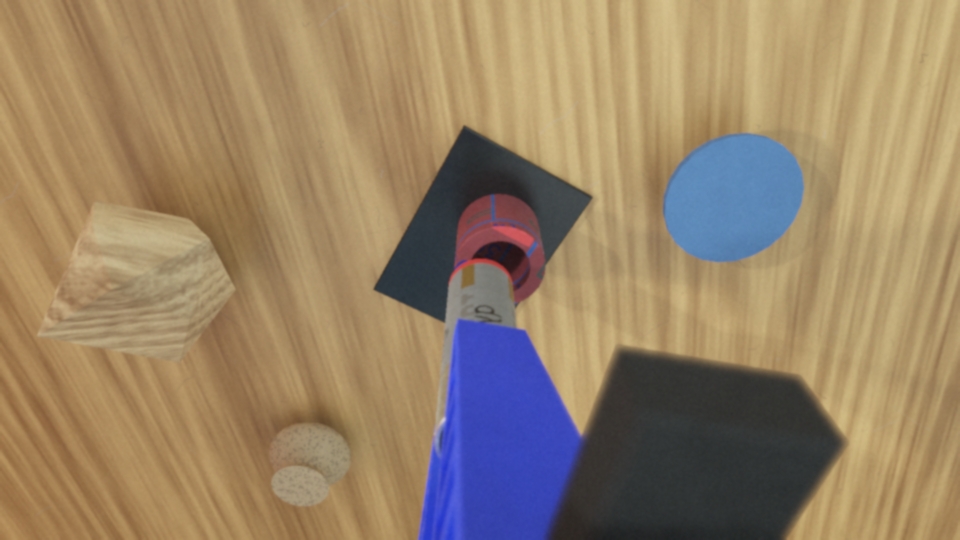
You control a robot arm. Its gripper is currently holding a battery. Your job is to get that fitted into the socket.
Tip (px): (480, 287)
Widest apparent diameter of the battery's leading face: 63 px
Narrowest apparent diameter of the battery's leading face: 56 px
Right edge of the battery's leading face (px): (512, 286)
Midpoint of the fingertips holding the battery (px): (478, 376)
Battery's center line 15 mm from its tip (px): (480, 313)
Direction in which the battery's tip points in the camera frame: [0.00, -0.44, 0.90]
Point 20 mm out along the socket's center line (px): (501, 302)
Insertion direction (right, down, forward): [0.01, -0.48, 0.88]
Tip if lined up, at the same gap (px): (501, 290)
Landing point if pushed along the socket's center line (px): (480, 265)

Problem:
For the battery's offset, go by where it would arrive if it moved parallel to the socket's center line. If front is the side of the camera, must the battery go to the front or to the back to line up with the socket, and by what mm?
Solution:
To the back, 1.1 mm.

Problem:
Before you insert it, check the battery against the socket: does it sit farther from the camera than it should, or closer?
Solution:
Closer

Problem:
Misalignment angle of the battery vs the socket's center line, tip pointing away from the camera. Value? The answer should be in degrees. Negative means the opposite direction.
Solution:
+3

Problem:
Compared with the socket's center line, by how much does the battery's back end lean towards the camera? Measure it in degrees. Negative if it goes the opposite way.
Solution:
+3

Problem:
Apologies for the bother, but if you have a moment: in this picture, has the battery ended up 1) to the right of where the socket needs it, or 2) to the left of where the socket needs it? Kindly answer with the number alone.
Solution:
2
